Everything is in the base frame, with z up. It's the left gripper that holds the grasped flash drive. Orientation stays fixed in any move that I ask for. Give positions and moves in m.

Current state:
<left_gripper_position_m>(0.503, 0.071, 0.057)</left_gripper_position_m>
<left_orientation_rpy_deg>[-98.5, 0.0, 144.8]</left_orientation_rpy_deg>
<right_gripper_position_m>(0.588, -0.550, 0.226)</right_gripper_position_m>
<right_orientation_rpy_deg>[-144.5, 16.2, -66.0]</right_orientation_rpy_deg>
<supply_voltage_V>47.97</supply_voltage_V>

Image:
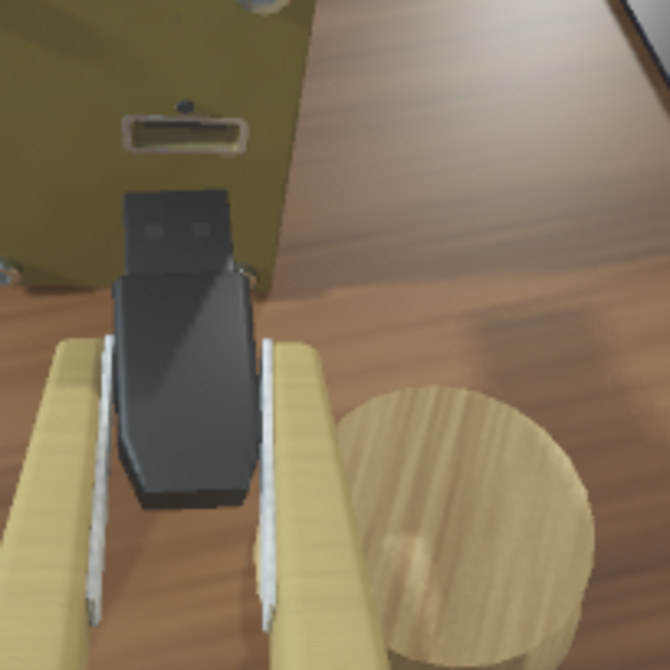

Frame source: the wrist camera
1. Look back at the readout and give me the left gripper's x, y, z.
(0.503, 0.071, 0.057)
